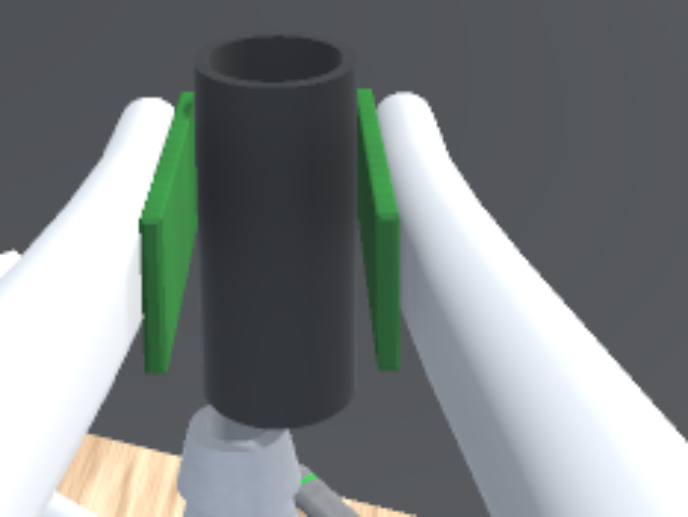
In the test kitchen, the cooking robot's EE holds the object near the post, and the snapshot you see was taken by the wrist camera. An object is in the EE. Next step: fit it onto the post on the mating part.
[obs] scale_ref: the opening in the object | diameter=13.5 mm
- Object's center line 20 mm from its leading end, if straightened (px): (276, 203)

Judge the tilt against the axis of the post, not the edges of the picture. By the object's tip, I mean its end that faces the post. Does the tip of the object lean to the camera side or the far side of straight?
It leans to the far side, by 4°.

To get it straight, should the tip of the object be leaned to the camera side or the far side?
Lean it 4° to the camera side.
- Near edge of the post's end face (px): (237, 452)
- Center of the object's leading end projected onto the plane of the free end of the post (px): (280, 411)
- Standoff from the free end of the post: 3.2 mm

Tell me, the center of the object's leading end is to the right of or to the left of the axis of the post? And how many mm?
Right, 4.5 mm

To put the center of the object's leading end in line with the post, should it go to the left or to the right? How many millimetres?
Left, 4.5 mm
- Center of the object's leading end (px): (279, 383)
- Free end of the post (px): (237, 424)

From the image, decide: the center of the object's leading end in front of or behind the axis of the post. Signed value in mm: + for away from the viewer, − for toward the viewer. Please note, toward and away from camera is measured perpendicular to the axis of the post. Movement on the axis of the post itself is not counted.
+2.2
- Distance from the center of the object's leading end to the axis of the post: 5.0 mm
